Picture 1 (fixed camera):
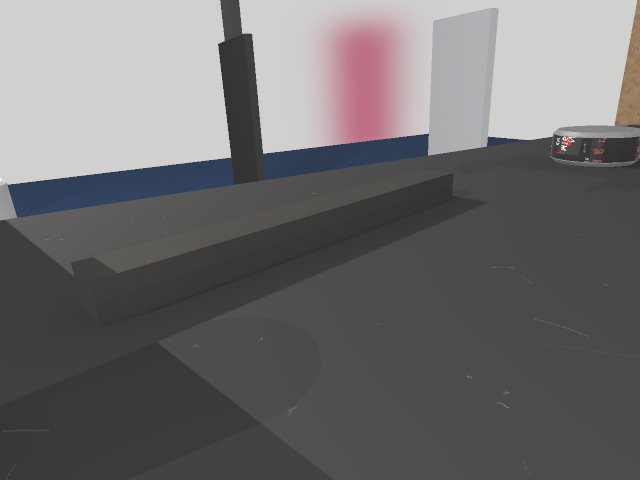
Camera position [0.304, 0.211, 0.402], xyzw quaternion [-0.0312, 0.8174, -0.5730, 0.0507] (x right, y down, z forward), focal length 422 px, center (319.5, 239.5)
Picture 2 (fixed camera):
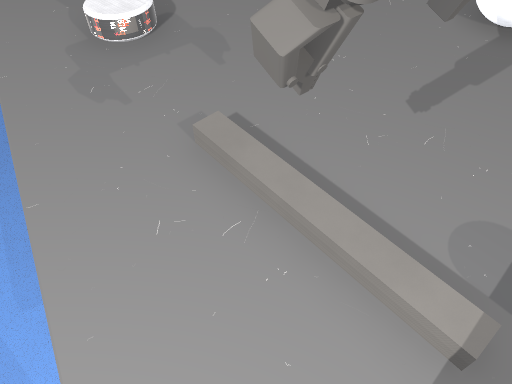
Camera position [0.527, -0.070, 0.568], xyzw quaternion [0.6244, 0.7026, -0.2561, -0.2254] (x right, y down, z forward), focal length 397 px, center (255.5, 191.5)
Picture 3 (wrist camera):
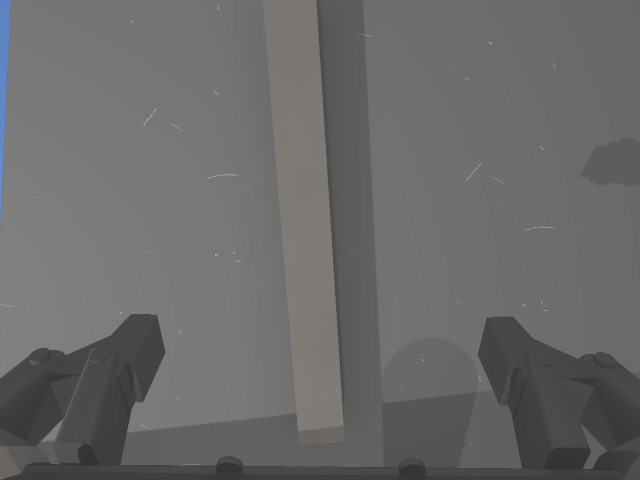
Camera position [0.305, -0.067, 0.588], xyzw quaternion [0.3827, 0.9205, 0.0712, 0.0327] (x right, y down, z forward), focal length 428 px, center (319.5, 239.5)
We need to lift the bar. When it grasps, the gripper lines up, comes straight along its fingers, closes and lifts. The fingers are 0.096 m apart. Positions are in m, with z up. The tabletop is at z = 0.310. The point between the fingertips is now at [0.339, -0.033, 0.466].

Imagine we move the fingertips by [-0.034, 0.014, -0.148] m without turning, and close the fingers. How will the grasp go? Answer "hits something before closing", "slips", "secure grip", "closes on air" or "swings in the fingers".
hits something before closing

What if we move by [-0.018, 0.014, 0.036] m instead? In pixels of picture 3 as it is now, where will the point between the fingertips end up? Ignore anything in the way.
[425, 387]

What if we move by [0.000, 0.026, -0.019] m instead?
[373, 363]

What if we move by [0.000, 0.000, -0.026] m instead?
[321, 307]

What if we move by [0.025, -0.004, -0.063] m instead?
[277, 314]
